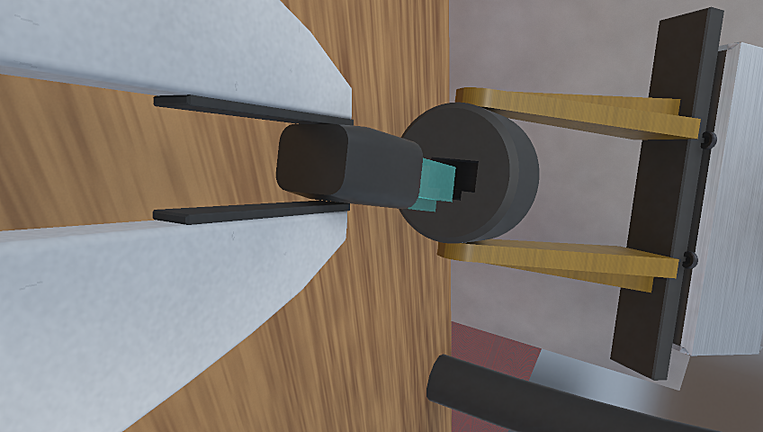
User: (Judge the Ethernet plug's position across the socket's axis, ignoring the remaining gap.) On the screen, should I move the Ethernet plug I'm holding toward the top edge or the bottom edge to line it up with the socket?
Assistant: top
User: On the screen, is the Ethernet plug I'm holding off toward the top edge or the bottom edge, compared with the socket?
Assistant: bottom
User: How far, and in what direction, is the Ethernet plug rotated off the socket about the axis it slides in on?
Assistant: 2.3 degrees counterclockwise
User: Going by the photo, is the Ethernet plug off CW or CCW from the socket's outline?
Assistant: It's off 2.3° CCW.
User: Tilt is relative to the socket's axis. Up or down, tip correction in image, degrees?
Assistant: Up 3.4°
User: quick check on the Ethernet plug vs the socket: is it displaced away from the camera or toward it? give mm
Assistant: toward the camera, 6.0 mm
